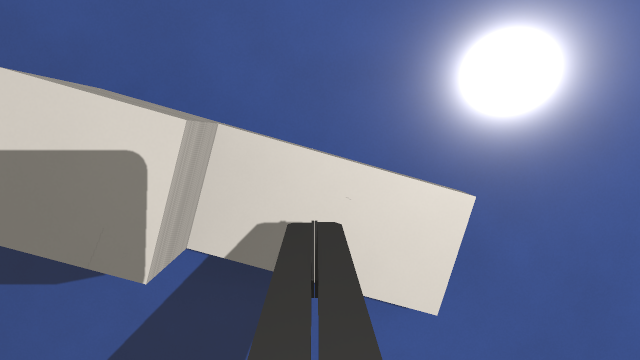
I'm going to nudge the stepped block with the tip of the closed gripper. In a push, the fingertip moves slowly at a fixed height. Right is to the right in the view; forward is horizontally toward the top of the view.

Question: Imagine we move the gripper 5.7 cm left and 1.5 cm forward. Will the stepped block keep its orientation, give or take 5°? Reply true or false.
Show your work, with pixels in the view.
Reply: The push goes from (314, 229) to (130, 182).
In the view, it goes mostly left.
The center of mass is at (203, 189). Projected to the push's height, it's at (191, 195).
The push's line passes through the center of mass.
Pushing left, through the center of mass, slides it with almost no turn.
Answer: true
